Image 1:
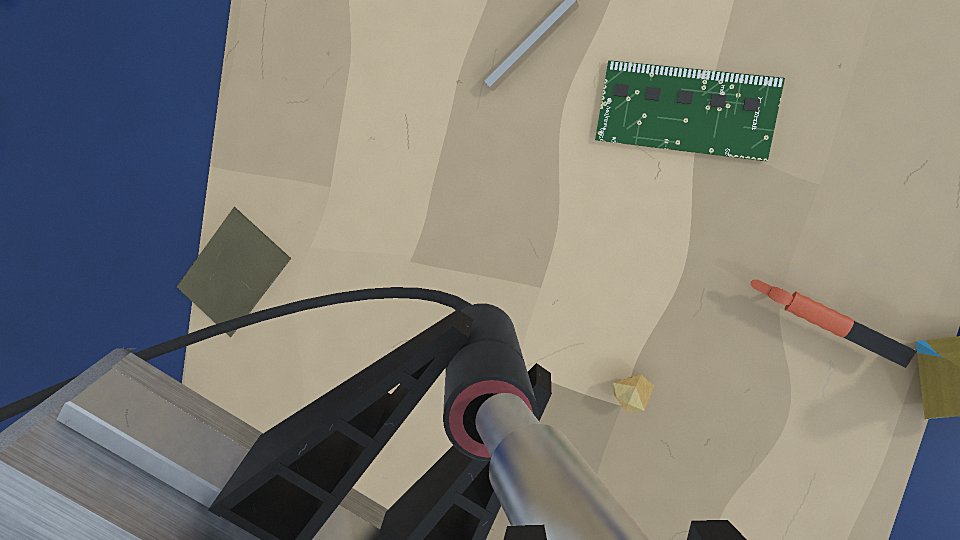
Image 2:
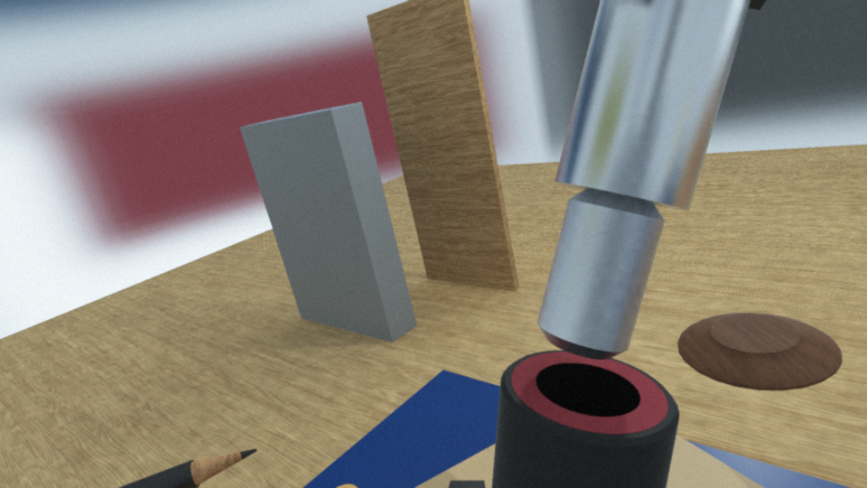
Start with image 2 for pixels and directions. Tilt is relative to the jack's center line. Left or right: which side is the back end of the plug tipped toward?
Right
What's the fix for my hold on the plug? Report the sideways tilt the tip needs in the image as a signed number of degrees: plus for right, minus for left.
7.4°
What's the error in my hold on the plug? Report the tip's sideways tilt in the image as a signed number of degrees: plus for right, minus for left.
-7.4°
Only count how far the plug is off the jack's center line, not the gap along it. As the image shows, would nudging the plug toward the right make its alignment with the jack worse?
No
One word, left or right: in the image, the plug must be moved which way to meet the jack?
right
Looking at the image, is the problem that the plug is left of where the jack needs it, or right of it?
It's left of it.
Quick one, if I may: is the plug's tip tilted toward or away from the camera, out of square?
Toward
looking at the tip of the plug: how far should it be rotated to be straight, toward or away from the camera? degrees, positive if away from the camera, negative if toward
+10.6°
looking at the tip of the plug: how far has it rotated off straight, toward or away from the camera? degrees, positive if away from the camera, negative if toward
-10.6°
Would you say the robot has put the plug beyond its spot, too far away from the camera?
Yes
